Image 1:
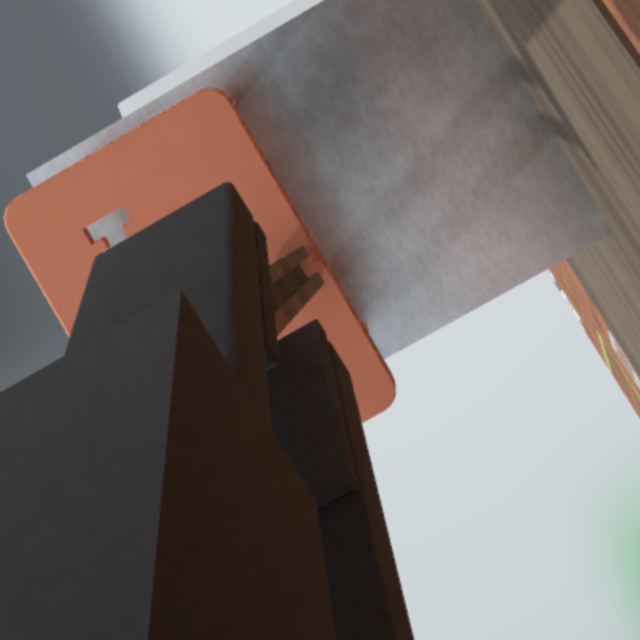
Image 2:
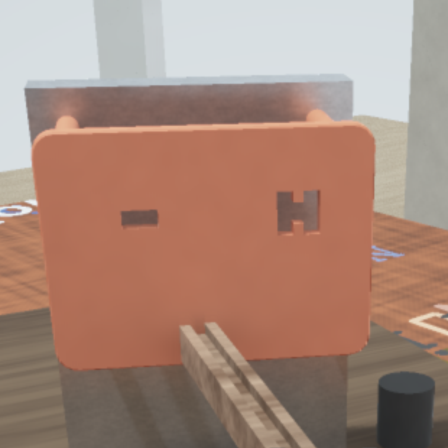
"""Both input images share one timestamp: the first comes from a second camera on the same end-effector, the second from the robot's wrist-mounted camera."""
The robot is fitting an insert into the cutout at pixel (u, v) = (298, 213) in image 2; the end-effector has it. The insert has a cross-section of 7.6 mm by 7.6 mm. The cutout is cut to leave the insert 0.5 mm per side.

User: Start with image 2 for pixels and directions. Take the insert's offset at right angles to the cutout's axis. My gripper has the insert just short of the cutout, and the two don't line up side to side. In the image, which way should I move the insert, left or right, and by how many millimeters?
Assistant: Right, 28.4 mm
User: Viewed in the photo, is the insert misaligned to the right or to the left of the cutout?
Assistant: Left
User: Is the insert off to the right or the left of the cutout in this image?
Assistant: The left
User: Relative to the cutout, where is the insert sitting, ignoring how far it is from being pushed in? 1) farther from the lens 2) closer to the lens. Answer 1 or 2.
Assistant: 1
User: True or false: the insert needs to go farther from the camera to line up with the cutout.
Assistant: False
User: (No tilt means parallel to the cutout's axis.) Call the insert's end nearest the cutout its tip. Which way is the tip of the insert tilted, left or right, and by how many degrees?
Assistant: Left, 9 degrees
